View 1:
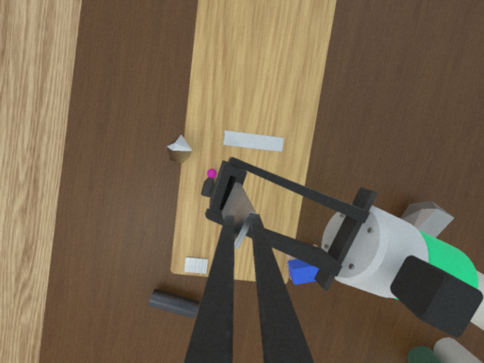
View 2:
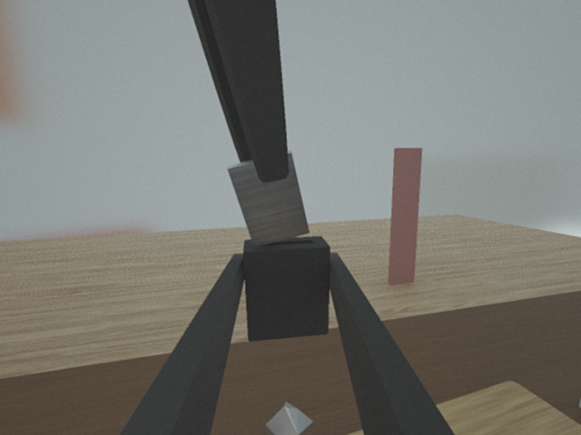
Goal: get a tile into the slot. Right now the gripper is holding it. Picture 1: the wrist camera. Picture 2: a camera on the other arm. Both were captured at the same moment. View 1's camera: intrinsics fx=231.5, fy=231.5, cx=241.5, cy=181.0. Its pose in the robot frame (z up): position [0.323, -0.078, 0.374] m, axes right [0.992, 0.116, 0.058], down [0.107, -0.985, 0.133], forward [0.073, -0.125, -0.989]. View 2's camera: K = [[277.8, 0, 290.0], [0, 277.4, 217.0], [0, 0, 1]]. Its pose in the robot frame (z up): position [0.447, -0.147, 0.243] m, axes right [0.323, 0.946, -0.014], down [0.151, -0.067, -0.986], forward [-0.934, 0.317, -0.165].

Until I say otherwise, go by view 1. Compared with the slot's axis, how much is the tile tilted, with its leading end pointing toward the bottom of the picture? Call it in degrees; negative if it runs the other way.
-17.1
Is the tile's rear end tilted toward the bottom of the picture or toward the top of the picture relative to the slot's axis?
down
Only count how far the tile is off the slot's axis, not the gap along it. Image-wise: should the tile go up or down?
Up
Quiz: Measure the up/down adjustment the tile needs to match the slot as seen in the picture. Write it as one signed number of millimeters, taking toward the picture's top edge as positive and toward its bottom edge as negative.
+3.0 mm
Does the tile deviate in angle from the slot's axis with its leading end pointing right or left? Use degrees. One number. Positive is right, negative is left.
-7.6
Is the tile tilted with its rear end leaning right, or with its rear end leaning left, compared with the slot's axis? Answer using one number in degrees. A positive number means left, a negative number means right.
-7.6
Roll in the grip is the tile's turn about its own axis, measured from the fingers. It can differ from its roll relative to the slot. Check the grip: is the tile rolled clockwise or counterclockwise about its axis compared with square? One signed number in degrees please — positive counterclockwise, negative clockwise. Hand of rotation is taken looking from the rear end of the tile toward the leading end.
-26.0
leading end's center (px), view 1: (231, 198)
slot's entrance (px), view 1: (227, 193)
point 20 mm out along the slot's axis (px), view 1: (229, 199)
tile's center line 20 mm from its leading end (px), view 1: (237, 214)
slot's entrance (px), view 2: (285, 242)
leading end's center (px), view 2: (281, 237)
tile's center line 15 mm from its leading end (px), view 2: (273, 208)
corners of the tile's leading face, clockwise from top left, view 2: (254, 242), (308, 228), (309, 233), (253, 247)
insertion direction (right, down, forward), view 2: [0.01, 0.97, 0.22]
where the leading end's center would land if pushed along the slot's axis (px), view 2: (281, 245)
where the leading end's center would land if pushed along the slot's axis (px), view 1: (230, 197)
